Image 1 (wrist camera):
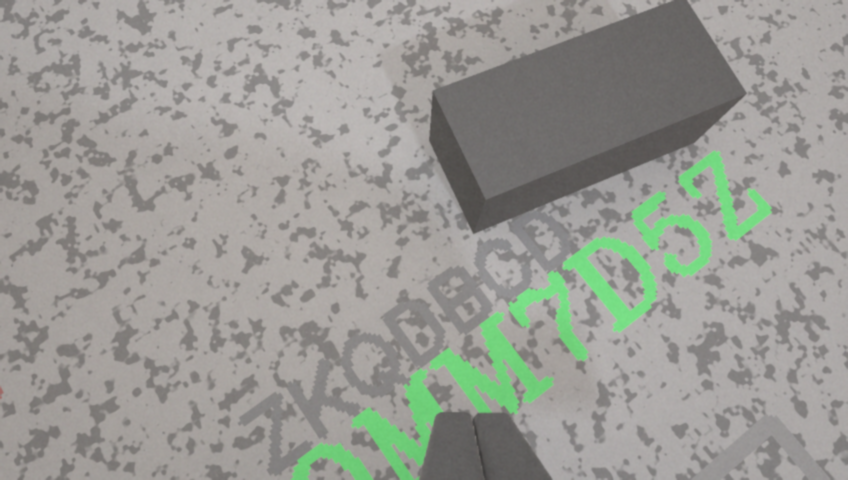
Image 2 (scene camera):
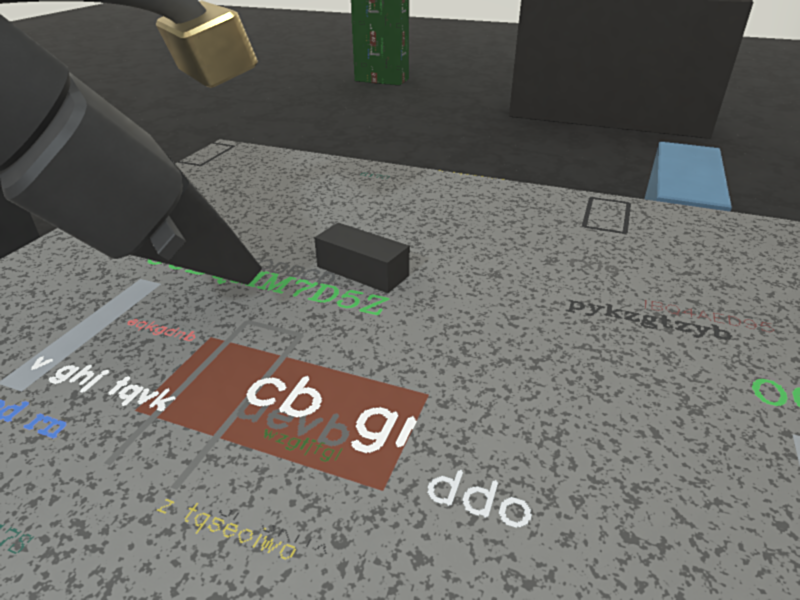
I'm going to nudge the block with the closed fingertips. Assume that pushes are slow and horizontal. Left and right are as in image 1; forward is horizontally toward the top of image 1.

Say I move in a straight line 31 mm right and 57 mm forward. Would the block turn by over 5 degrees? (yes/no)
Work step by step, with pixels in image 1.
The push goes from [470, 439] to [626, 120].
In image 1, it goes mostly up.
The center of mass is at [575, 119]. Projected to the push's height, it's at [572, 123].
The push's line passes right of the center of mass.
Pushing up, right of the center of mass, turns it counterclockwise.
Answer: yes

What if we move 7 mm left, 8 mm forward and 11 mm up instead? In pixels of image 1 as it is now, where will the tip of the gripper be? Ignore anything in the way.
[427, 389]
